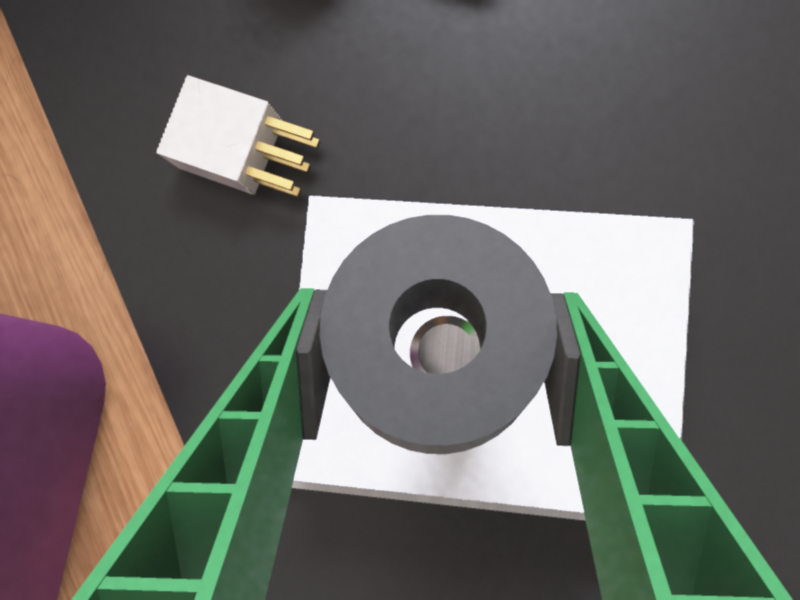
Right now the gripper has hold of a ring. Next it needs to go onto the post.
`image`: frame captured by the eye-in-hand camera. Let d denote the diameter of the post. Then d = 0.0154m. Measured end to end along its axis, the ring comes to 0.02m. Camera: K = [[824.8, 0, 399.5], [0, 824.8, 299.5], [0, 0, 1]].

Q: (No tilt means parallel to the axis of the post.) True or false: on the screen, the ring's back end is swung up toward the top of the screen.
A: True
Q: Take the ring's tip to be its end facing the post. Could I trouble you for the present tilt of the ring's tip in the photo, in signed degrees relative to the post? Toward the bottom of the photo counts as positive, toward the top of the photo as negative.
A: +8°
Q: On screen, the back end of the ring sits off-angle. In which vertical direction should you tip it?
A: Down
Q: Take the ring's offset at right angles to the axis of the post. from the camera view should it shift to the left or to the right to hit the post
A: to the right
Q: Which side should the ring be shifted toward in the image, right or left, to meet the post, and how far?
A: Right, 1.0 mm
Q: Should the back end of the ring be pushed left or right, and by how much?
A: Left, 5°
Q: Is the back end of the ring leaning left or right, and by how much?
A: Right, 5°
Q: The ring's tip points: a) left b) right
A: a
